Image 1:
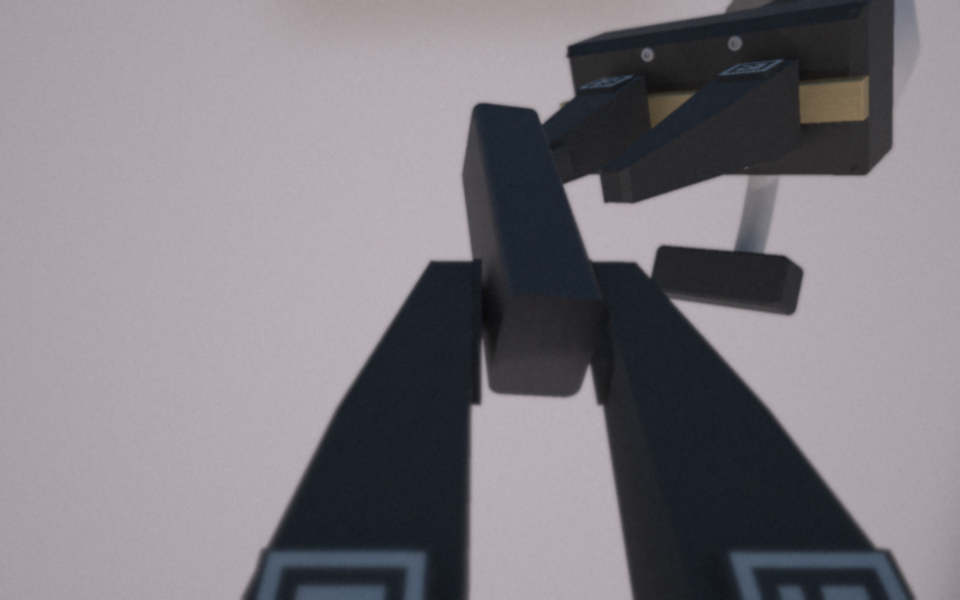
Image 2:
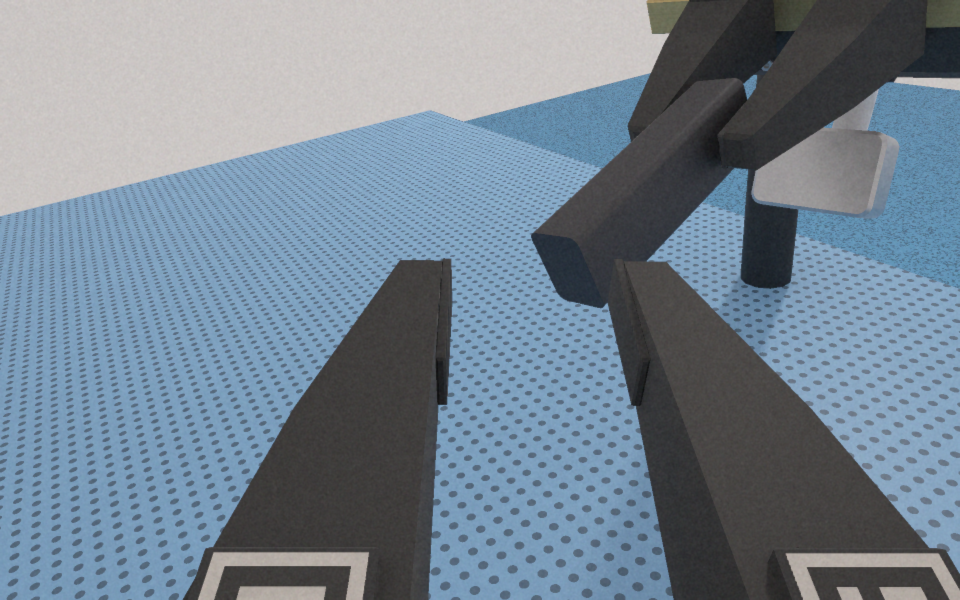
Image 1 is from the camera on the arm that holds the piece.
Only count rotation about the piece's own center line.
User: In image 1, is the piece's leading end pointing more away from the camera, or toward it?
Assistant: Away

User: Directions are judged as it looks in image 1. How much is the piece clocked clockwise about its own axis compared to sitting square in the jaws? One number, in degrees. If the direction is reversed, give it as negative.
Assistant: 9
